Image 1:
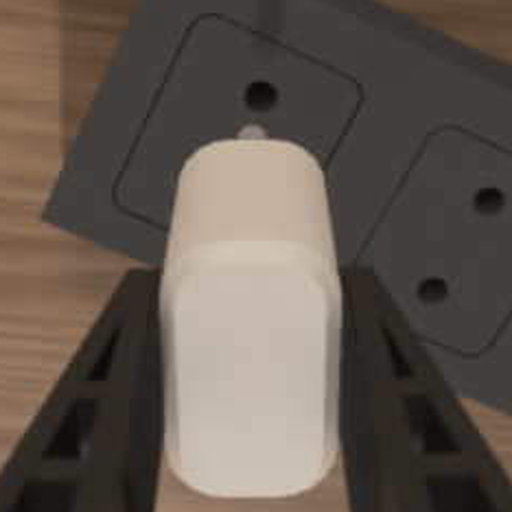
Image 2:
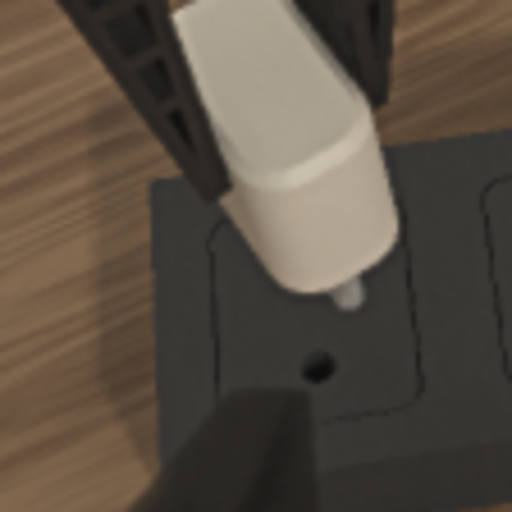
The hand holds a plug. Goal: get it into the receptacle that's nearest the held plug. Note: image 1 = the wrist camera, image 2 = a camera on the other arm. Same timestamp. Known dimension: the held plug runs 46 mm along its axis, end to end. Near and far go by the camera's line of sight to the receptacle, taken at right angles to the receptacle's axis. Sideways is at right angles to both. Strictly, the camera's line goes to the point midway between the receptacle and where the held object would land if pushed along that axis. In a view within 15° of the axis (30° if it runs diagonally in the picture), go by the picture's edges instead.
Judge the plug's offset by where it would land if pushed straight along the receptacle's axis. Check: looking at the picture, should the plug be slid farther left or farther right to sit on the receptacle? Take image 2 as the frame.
Farther left
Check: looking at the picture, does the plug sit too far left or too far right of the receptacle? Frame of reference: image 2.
Too far right
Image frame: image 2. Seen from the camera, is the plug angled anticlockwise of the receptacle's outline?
Yes
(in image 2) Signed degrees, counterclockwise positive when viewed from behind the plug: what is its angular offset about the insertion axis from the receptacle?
+26
